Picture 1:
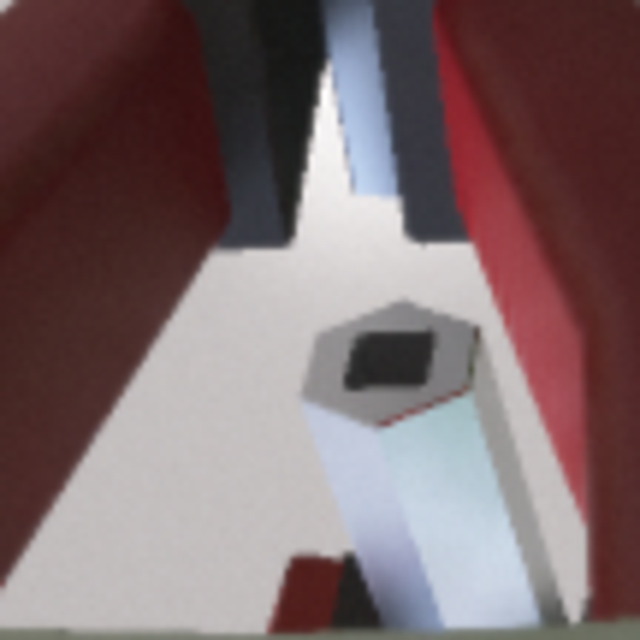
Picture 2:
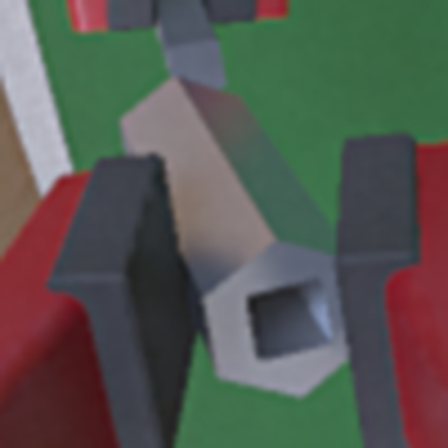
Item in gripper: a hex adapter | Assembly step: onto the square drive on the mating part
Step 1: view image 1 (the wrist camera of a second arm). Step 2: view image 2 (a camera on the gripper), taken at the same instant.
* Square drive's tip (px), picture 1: (402, 169)
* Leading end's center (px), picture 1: (390, 359)
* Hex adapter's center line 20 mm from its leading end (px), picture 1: (445, 529)
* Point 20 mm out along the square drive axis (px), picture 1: (437, 364)
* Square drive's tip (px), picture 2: (196, 67)
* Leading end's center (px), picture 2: (185, 140)
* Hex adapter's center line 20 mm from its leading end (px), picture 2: (226, 213)
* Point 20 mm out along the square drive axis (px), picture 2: (218, 133)
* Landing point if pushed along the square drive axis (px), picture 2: (166, 74)
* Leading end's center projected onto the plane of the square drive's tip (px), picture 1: (351, 167)

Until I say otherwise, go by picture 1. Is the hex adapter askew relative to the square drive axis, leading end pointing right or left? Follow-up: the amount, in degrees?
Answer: Left, 4 degrees

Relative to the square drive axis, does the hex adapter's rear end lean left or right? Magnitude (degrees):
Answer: Right, 4 degrees

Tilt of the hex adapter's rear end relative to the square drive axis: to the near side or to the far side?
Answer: Near side

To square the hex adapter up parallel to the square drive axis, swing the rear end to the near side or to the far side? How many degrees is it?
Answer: Far side, 3 degrees

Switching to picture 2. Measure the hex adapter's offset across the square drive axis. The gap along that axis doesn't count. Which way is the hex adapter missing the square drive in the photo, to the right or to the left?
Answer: It's missing it to the left.
